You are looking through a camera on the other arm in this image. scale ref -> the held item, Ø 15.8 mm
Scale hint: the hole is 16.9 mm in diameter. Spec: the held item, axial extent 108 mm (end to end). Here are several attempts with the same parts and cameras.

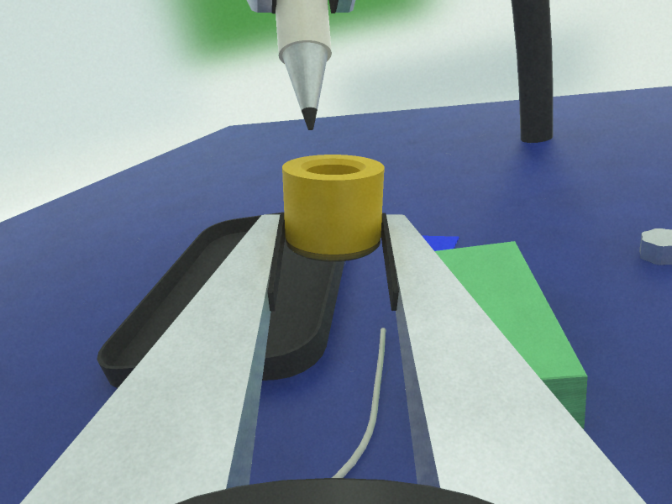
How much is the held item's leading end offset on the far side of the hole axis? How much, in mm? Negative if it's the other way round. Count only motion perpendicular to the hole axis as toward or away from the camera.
-2.4
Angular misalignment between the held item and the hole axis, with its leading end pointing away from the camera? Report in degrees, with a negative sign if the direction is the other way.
-31
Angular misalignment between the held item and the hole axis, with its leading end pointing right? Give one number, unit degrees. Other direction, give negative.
+4
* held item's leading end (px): [310, 129]
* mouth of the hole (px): [333, 166]
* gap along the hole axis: 11.5 mm

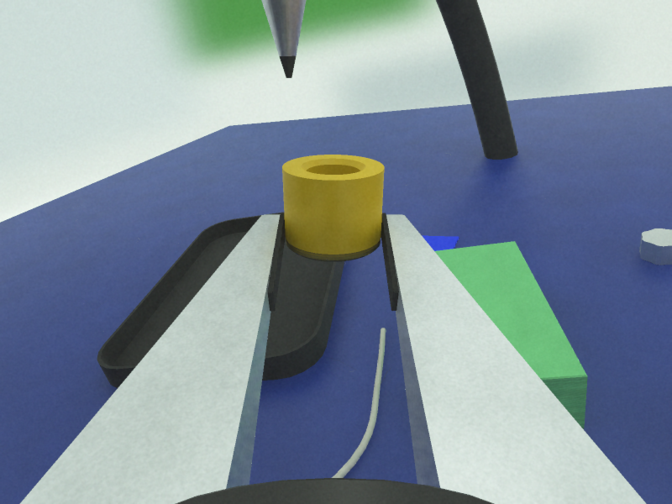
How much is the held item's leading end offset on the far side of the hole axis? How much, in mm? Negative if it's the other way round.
-0.8
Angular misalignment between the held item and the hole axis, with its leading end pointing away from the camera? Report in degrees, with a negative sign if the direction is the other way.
0
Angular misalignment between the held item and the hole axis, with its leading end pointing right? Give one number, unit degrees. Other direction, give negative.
+2
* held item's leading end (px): [289, 78]
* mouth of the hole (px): [333, 166]
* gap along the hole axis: 25.4 mm

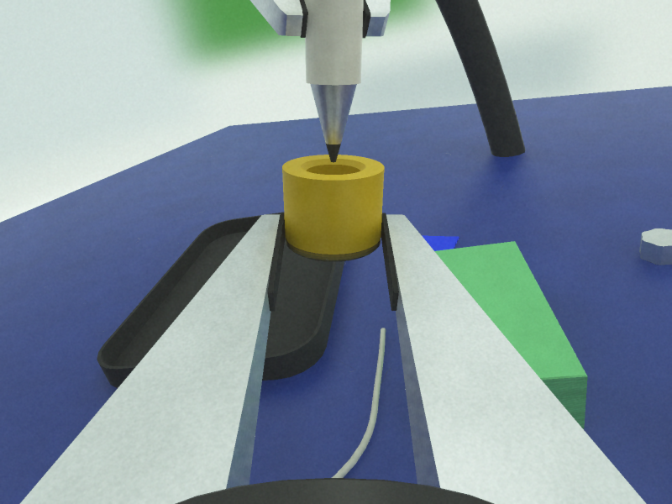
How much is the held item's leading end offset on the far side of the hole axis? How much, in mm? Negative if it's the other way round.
0.0
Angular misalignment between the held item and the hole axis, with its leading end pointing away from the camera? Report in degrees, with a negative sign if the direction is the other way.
0
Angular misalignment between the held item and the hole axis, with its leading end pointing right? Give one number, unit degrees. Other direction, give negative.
0
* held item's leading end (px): [333, 161]
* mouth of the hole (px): [333, 166]
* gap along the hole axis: 1.4 mm

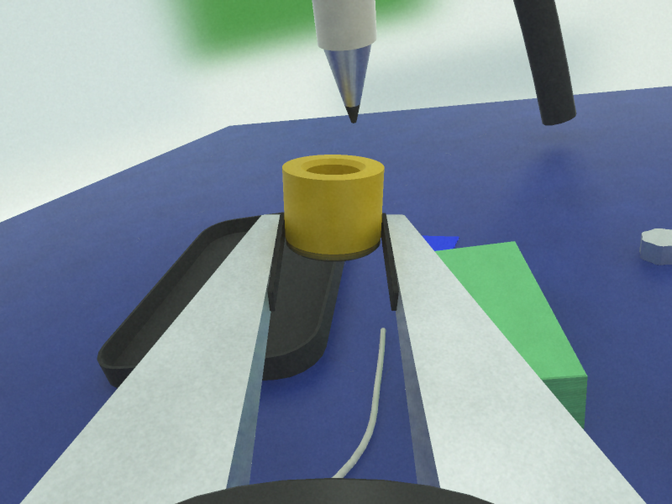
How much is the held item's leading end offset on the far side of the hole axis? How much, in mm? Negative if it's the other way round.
+0.6
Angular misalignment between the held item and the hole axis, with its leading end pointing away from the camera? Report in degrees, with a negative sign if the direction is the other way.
+16
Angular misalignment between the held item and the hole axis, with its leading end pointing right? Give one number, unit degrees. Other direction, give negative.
+6
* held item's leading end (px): [353, 122]
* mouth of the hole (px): [333, 166]
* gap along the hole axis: 13.1 mm

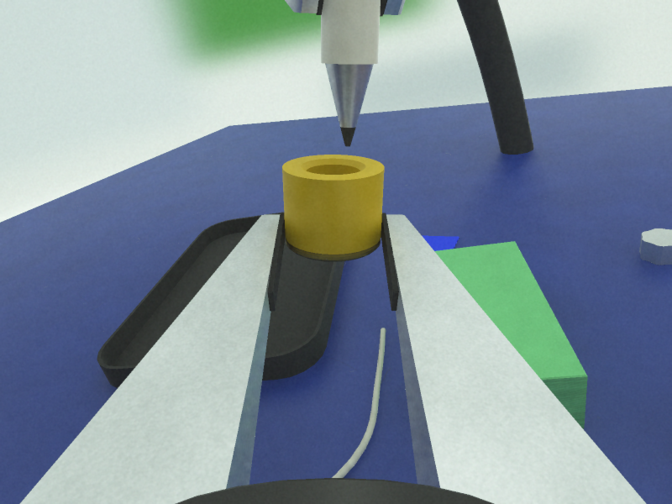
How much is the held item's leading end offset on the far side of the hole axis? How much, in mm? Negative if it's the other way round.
-2.0
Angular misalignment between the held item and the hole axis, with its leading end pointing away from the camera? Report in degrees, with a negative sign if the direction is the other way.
-1
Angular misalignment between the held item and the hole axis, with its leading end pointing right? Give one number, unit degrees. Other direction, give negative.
0
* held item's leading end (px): [347, 146]
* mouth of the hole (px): [333, 166]
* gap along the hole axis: 6.6 mm

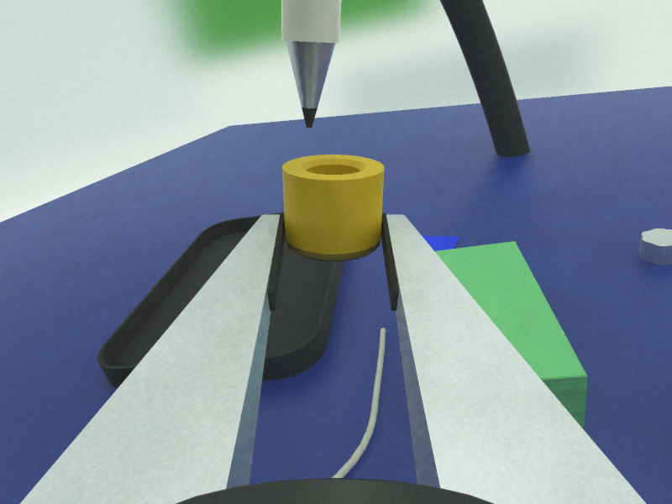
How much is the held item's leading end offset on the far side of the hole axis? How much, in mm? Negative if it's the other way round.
-1.3
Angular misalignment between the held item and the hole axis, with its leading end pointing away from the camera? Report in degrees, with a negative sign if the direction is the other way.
0
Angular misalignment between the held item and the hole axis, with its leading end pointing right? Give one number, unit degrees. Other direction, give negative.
-2
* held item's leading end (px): [309, 127]
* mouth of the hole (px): [333, 166]
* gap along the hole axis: 11.9 mm

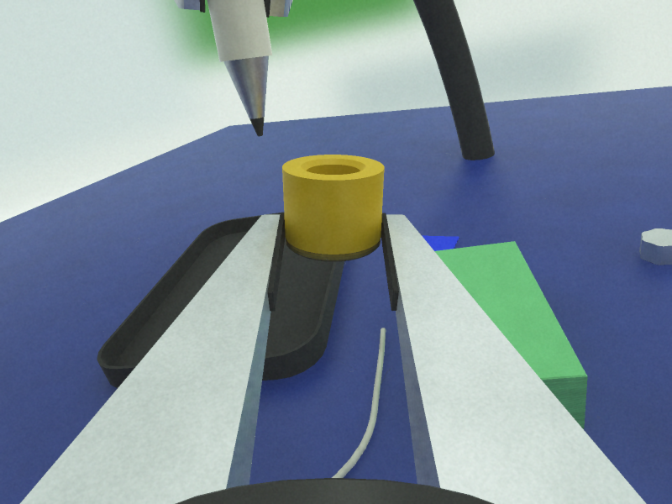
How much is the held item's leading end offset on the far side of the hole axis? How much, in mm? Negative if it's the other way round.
+10.8
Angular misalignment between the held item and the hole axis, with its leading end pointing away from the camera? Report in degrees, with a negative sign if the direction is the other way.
-2
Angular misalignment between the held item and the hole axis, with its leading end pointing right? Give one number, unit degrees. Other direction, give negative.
+7
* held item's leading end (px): [260, 135]
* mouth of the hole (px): [333, 166]
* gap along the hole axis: 7.4 mm

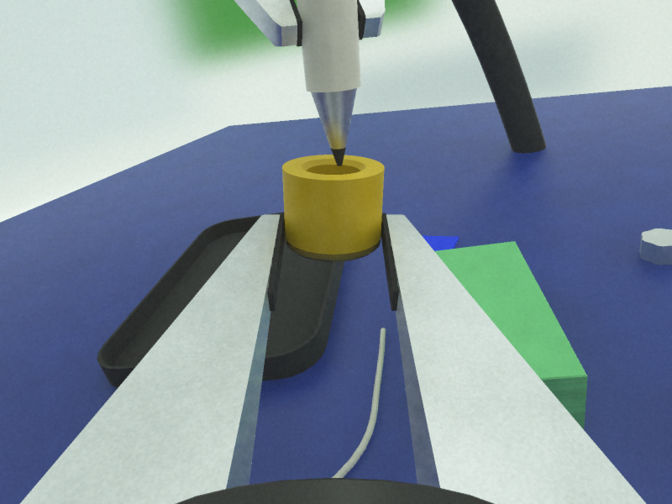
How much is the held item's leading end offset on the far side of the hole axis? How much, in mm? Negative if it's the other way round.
+0.1
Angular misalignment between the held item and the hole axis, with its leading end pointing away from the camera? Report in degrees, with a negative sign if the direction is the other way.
+3
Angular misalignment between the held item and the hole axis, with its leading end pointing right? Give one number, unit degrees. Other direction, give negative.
+5
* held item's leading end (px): [339, 165]
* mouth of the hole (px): [333, 166]
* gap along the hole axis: 0.2 mm
